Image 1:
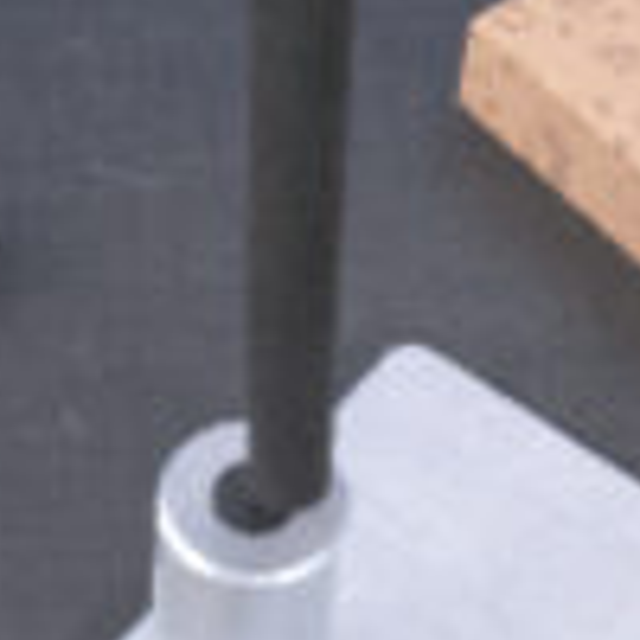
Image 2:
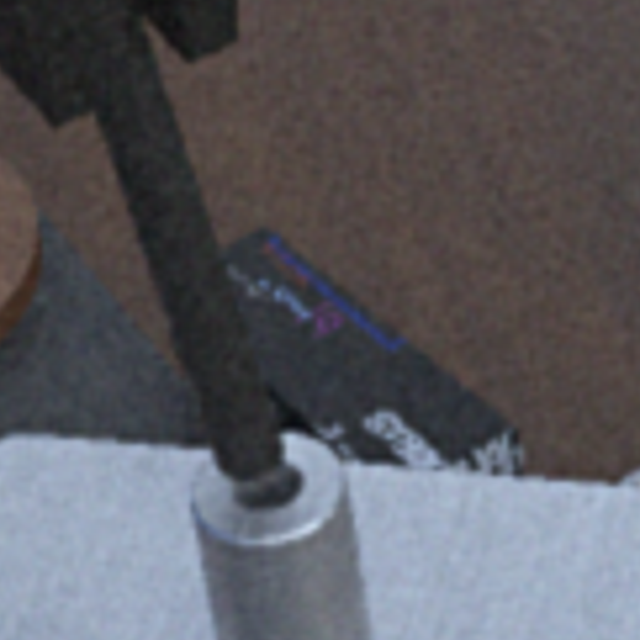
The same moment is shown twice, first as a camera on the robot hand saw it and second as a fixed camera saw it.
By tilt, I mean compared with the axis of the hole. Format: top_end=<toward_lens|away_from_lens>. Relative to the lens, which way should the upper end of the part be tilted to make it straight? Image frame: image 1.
top_end=toward_lens
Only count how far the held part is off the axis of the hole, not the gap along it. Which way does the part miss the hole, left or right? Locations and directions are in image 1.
right
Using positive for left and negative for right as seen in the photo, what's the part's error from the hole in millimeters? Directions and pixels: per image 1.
-2.4 mm
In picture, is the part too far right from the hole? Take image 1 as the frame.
Yes
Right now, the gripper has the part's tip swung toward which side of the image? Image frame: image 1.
Right
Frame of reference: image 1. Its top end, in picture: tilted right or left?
left
